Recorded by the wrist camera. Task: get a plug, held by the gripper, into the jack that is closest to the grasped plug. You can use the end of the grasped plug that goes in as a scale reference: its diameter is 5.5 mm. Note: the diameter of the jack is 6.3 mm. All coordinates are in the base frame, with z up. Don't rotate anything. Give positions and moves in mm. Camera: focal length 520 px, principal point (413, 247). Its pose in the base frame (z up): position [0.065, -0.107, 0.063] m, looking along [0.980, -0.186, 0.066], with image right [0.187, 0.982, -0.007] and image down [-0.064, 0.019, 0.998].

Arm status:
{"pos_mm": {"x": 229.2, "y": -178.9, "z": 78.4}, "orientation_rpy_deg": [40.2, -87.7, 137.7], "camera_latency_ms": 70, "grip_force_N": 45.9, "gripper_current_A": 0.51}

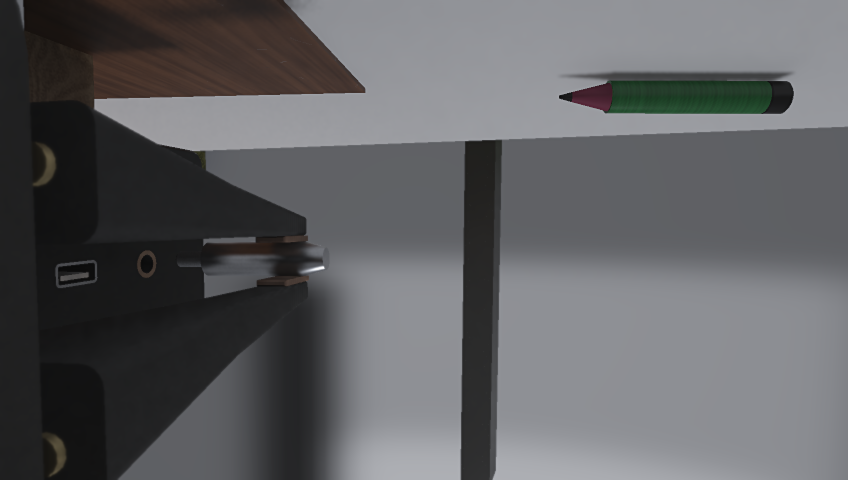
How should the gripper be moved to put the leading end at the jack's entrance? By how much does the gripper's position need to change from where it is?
{"x": -3.1, "y": -9.9, "z": 1.6}
